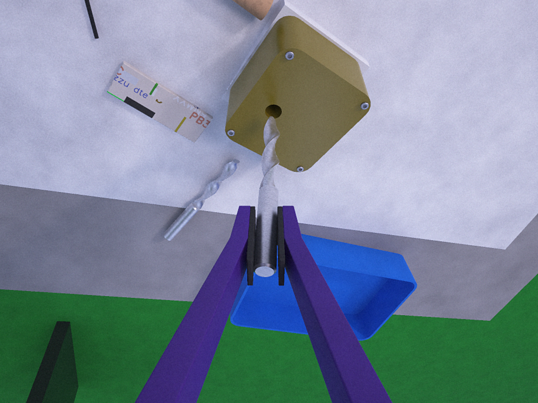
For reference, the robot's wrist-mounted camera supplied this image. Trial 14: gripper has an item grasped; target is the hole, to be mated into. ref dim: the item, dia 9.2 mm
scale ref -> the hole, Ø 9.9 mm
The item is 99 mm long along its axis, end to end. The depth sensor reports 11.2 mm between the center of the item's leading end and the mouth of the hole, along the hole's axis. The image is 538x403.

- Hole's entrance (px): (273, 111)
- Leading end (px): (272, 123)
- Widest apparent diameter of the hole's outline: 17 px
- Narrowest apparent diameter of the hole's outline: 14 px
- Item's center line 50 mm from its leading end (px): (269, 184)
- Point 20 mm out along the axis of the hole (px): (273, 132)
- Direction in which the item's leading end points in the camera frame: [0.04, -0.72, 0.69]
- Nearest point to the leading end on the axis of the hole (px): (273, 123)
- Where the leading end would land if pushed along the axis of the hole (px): (272, 111)

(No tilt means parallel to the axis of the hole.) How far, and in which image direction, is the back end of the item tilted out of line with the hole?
2° to the left

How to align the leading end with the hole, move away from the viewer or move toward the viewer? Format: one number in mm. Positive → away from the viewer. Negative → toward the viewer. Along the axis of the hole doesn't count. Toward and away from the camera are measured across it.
0

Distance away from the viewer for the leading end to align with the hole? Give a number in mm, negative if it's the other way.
0
